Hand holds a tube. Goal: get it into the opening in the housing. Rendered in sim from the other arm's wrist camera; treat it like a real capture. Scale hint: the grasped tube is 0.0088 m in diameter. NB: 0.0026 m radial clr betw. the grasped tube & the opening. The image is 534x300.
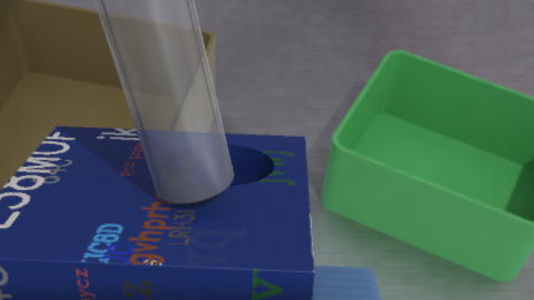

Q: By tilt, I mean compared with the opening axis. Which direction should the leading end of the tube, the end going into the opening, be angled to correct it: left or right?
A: left
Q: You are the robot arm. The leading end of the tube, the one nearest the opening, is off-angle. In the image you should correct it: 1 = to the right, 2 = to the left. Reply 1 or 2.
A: 2
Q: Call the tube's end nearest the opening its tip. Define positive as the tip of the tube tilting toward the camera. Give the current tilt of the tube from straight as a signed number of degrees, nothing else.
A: -4.9
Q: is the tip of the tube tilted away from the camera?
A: yes
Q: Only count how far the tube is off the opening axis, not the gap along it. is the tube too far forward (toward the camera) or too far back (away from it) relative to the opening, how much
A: too far forward, 10 mm
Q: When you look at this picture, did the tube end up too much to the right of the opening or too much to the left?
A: left
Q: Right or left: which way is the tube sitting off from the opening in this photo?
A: left
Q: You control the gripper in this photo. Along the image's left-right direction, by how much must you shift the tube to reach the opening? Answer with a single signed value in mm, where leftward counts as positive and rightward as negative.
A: -3 mm
